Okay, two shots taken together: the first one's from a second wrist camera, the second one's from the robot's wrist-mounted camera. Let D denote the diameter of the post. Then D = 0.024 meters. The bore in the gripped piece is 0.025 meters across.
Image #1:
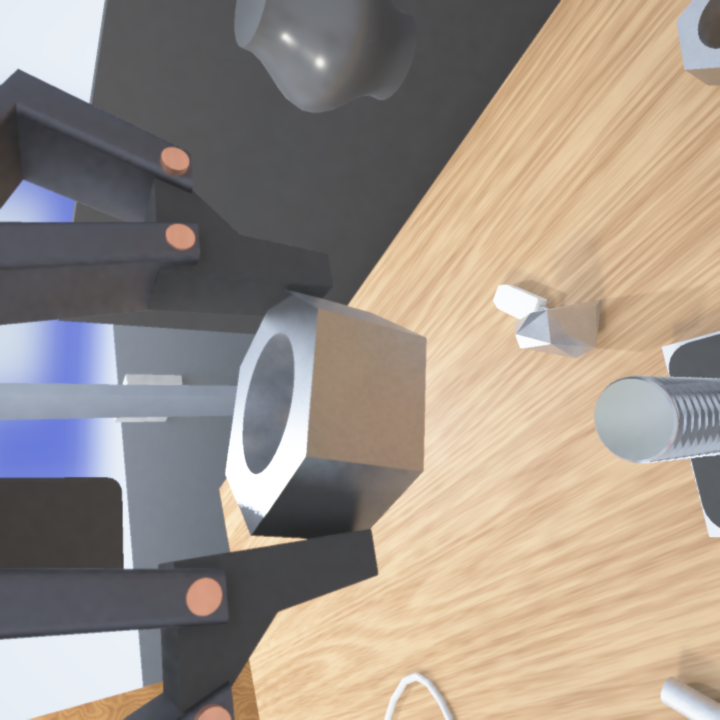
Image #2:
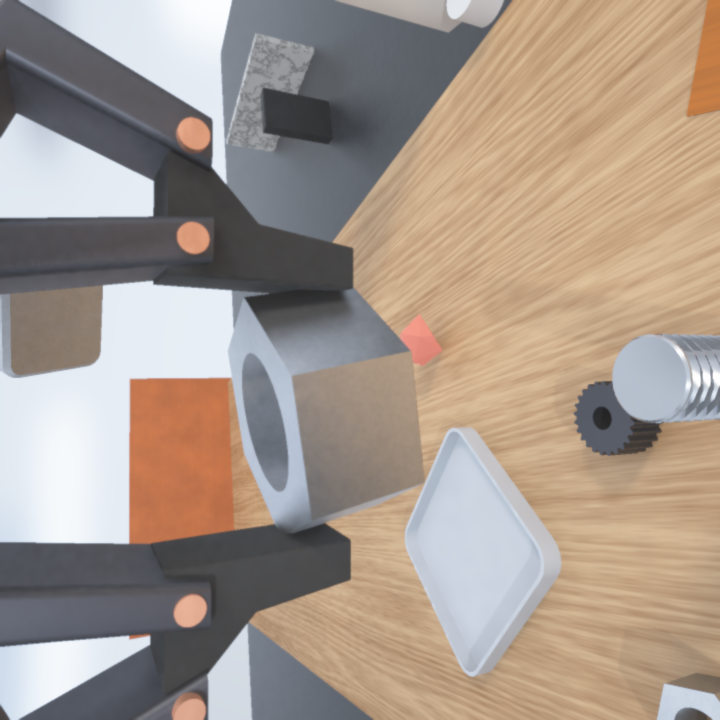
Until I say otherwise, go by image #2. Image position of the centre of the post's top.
[646, 378]

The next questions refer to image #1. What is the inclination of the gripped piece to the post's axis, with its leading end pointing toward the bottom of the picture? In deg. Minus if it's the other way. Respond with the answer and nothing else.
10.0

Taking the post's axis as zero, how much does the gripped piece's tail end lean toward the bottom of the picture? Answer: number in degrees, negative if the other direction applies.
-10.0

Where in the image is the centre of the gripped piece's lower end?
[366, 419]

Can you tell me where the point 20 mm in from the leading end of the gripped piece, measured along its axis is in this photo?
[268, 402]

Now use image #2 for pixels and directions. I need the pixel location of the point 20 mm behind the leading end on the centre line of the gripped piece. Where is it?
[265, 421]

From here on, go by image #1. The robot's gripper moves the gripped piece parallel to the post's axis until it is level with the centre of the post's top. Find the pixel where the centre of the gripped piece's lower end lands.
[614, 413]

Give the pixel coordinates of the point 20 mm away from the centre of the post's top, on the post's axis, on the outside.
[586, 421]

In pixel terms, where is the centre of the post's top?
[631, 419]

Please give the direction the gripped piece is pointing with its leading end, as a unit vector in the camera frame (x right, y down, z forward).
[0.87, 0.20, 0.45]

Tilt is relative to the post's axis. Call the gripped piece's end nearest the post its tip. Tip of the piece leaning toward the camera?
Yes

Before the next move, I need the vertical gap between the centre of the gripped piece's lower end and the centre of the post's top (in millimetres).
82 mm

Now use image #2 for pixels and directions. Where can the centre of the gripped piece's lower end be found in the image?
[364, 397]

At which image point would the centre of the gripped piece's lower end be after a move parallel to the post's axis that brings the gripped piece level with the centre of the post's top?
[661, 390]

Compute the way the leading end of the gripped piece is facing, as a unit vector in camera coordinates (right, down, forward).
[0.88, -0.18, 0.43]

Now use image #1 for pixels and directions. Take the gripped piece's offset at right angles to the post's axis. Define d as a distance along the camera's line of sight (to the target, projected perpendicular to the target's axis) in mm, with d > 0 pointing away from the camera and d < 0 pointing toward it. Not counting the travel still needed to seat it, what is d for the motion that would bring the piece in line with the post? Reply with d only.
-5

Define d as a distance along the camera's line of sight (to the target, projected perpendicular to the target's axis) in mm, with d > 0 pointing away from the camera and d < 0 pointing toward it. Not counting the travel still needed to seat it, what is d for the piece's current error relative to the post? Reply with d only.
5

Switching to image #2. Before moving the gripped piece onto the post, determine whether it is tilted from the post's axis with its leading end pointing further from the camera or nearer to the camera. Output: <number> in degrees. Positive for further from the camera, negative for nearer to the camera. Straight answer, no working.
1.7

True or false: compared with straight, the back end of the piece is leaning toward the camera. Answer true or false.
true
